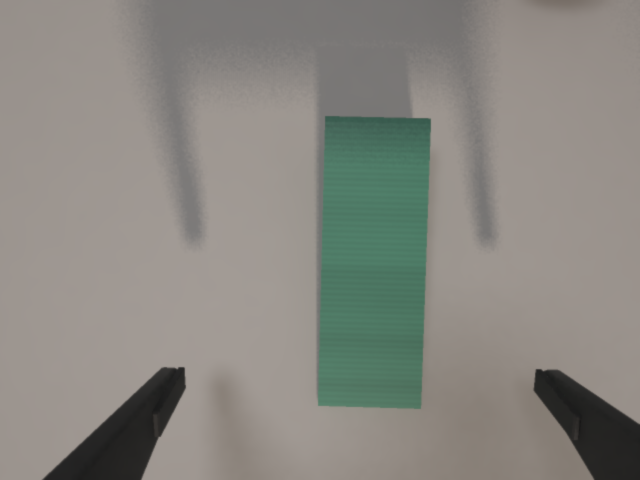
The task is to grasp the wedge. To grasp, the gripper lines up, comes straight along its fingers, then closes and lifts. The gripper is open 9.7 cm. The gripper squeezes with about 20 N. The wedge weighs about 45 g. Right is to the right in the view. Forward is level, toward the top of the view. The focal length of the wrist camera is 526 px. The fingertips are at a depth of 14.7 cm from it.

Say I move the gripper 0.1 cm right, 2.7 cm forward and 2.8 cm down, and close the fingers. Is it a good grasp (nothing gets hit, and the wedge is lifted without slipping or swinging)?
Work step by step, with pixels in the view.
Open fingertips: (214, 293) and (499, 294)
Their height above the table: 0.8 cm
Way in: clear.
The fingers overlap it by 0.6 cm from their tips.
Width at the pads: 3.4 cm
Once gripped, the pads press on it about 5° from head-on.
Weight: about 45 g
Center of mass: (372, 231)
The pads can hold that.
Answer: Yes

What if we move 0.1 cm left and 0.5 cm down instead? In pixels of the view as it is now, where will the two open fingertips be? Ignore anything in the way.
(185, 376) and (523, 378)
